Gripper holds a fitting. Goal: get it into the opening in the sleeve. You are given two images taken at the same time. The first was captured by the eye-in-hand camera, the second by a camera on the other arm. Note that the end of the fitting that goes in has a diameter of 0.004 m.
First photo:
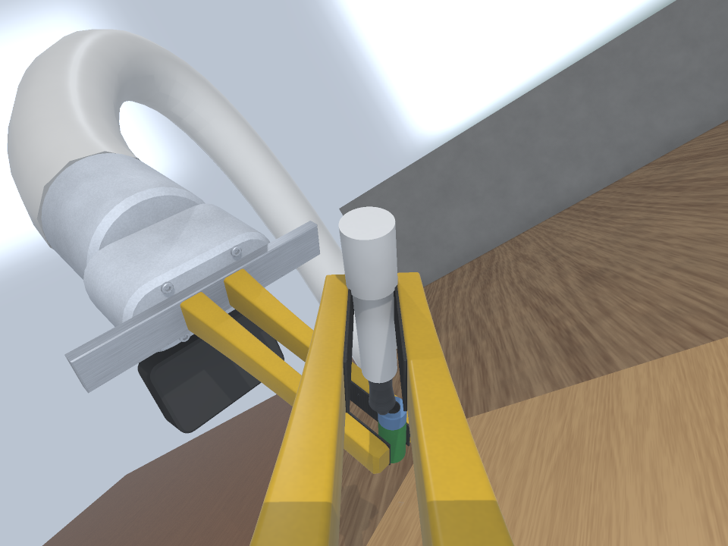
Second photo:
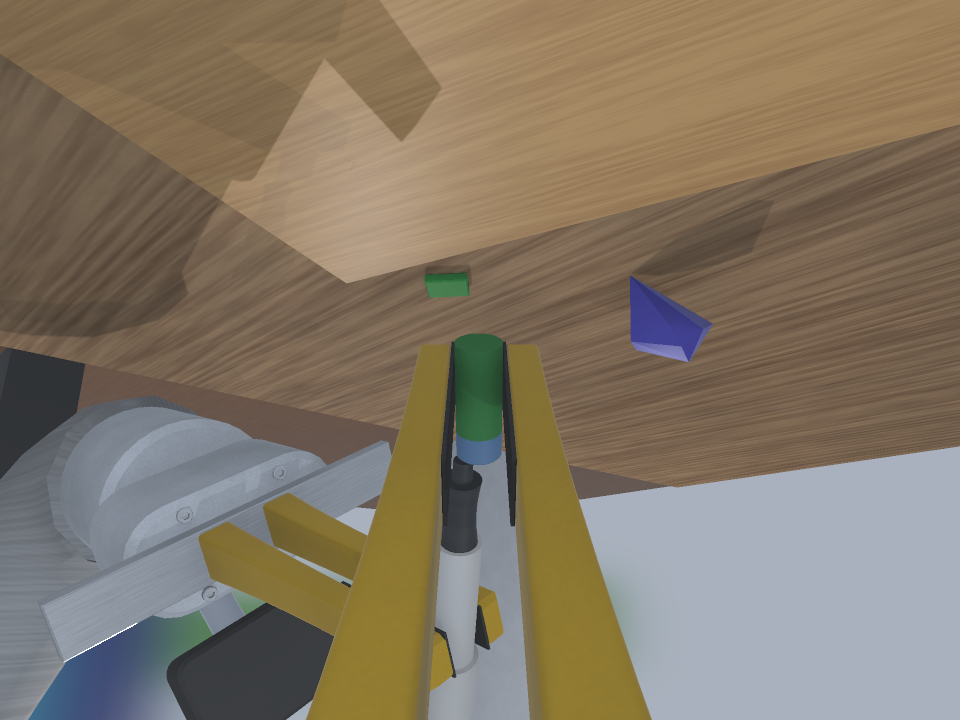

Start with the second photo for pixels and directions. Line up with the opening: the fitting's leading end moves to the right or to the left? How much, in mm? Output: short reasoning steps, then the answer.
Tip at (463, 459), opening at (478, 453)
Gap along the axis ≈ 0.7 mm
Pushed straight in, it lands at (463, 456)
Its miss has a component of 15.6 px to the left
Scale that way ≈ 5.05 px/mm
Offset = 15.6 / 5.05 = 3.1 mm
So: 3.1 mm right
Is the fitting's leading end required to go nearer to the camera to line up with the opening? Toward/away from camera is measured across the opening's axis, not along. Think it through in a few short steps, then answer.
The second photo: tip at (463, 459), opening at (478, 453)
The first photo: tip at (382, 409), opening at (392, 406)
Let g be the gap along the axis, d the offset away from the second photo's camera, and s the offset to the right in the second photo
s ≈ -3.1 mm
In the second photo it looks 1.1 mm out along the axis: 0.85 g - 0.53 d - 0.01 s = 1.1
In the first photo it looks -2.9 mm across the axis (right is positive): 0.74 d + 0.67 s = -2.9
Solving: g = 0.6 mm, d = -1.1 mm
So: No
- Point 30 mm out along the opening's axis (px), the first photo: (392, 338)
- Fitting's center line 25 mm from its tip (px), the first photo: (378, 356)
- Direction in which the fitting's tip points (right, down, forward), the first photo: [0.07, 0.75, 0.66]
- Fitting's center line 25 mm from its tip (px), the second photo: (457, 559)
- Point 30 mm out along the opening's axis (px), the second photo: (479, 571)
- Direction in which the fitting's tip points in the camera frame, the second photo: [0.06, -0.91, -0.42]
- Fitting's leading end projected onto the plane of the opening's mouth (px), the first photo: (382, 411)
